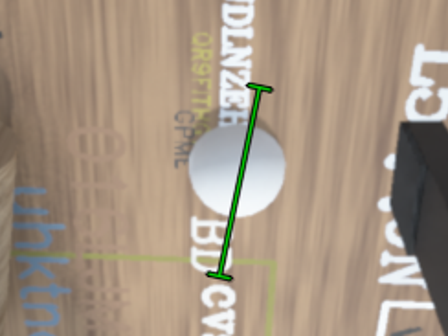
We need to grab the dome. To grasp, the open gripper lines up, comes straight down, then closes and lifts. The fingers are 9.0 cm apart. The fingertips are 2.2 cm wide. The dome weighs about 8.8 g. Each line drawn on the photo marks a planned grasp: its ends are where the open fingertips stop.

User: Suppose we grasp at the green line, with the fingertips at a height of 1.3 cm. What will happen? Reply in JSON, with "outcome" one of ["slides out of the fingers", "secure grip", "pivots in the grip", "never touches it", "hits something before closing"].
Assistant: {"outcome": "slides out of the fingers"}
